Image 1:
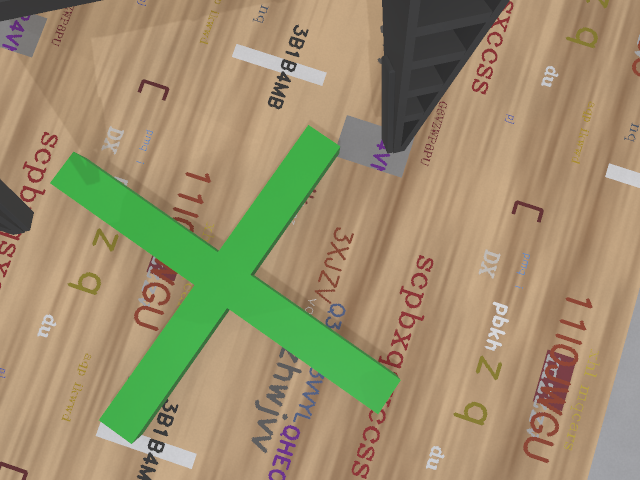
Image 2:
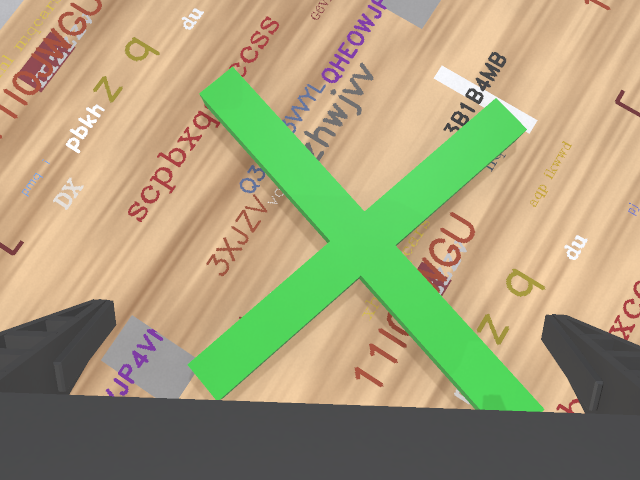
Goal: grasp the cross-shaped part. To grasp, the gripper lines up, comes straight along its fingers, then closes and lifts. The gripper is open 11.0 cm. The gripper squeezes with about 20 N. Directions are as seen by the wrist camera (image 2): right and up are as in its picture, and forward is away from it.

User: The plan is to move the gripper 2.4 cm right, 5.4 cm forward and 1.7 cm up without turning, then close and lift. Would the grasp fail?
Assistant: No

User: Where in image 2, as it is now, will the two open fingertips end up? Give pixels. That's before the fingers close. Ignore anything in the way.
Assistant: (240, 244) and (549, 254)

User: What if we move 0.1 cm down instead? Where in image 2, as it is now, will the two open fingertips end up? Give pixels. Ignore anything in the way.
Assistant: (115, 317) and (542, 332)

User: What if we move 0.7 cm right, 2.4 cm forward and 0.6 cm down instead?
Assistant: (166, 322) and (531, 335)

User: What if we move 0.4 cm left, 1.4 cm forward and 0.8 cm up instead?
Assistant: (120, 278) and (508, 291)

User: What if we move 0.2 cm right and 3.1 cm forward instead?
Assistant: (157, 299) and (508, 311)

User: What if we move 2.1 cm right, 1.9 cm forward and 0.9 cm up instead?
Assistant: (212, 274) and (589, 286)

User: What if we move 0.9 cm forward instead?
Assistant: (126, 309) and (529, 323)
